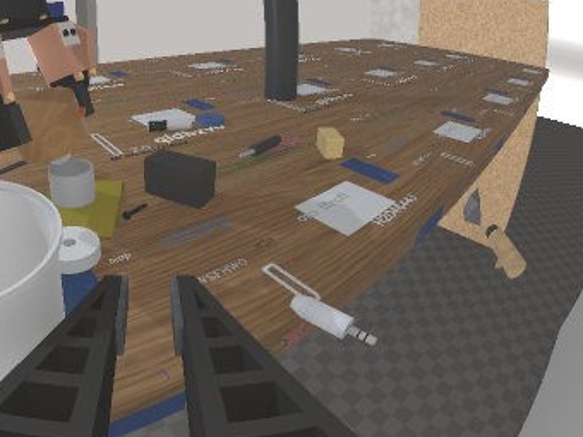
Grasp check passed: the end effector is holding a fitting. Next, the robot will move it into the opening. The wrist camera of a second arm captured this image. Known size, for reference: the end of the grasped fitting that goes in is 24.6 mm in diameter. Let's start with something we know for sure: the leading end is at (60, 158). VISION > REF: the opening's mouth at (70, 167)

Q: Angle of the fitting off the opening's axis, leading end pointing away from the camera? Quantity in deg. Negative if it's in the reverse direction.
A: +10

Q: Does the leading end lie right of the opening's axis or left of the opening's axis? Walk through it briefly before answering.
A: Leading end at (60, 158), opening at (70, 167)
Gap along the axis ≈ 4.7 mm
Pushed straight in, it lands at (61, 164)
Its miss has a component of 9.2 px left
Scale that way ≈ 1.48 px/mm
Offset = 9.2 / 1.48 = 6.2 mm
Answer: Left

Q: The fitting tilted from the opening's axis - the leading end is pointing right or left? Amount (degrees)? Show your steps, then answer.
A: Leading end at (60, 158)
30 mm back along its center line: (44, 121)
If it were straight, that would be at (56, 115)
The difference has a component of 12.0 px left
At about 1.54 px/mm, that's 12.0 / 1.54 = 7.8 mm
Its rear end leans asin(7.8 / 30) = 15° that way, so its leading end points right
Answer: Right, 15 degrees
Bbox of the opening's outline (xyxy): [51, 159, 89, 175]
